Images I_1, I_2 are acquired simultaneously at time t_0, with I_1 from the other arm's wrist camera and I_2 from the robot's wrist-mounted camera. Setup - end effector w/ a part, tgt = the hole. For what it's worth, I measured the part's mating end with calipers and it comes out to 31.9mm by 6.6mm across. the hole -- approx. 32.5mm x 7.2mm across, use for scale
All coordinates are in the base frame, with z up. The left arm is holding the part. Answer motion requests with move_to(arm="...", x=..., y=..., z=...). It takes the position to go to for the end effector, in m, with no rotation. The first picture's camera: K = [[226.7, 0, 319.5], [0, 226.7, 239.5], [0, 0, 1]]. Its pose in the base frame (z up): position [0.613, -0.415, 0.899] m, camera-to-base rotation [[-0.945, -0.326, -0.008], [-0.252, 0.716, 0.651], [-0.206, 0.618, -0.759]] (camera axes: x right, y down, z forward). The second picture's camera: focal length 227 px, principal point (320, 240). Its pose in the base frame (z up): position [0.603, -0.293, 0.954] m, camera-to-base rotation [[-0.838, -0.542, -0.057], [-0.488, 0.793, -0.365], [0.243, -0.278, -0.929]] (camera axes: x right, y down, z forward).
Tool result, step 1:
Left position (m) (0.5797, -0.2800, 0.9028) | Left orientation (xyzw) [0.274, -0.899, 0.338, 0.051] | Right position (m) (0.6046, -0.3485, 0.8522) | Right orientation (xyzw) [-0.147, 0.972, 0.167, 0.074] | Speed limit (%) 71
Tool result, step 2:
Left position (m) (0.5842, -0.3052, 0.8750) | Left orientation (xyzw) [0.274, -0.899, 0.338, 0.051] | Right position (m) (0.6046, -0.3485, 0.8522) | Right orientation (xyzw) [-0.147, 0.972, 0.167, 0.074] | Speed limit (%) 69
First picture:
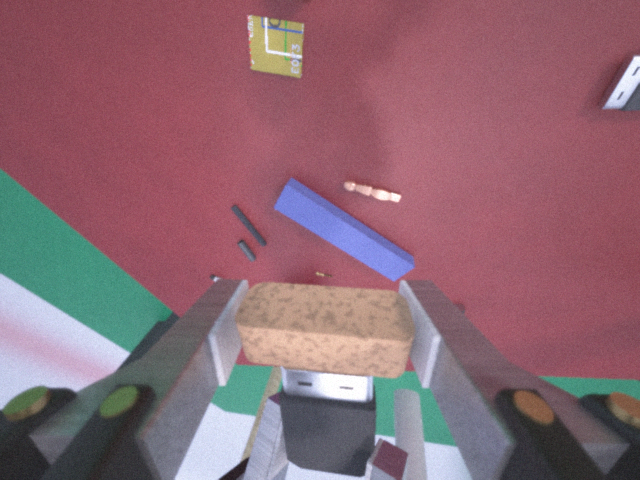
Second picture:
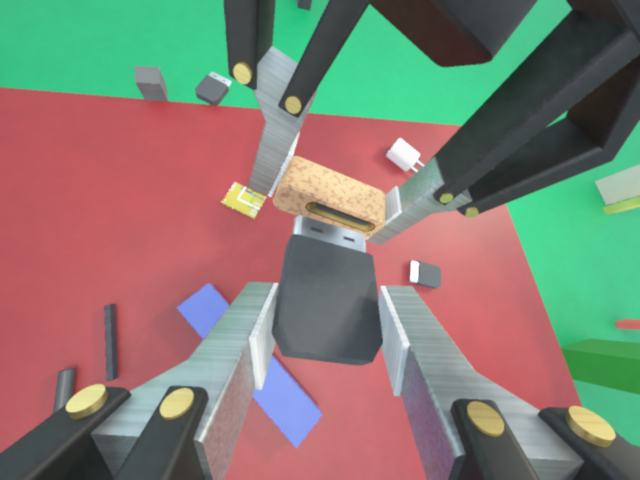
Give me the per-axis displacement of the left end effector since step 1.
(0.0045, -0.0252, -0.0278)
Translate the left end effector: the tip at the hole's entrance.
move_to(arm="left", x=0.5825, y=-0.3141, z=0.8729)
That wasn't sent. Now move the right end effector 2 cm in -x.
move_to(arm="right", x=0.5846, y=-0.3485, z=0.8522)
